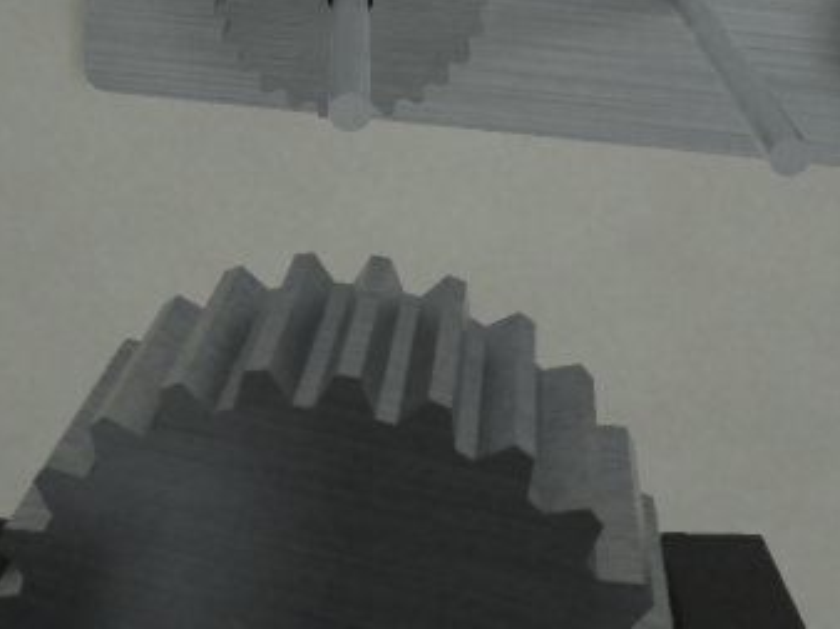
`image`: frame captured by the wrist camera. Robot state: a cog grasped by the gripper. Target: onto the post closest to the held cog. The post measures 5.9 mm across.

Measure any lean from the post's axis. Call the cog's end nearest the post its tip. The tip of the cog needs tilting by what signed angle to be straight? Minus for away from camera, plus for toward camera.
+9°
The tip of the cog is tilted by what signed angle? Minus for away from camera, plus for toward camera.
-9°
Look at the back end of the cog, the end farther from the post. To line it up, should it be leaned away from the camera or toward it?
Away
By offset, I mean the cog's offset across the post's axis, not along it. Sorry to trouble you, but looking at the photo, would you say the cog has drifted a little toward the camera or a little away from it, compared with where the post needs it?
toward
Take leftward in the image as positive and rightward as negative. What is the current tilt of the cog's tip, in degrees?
-9°
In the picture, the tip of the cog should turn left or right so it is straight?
left
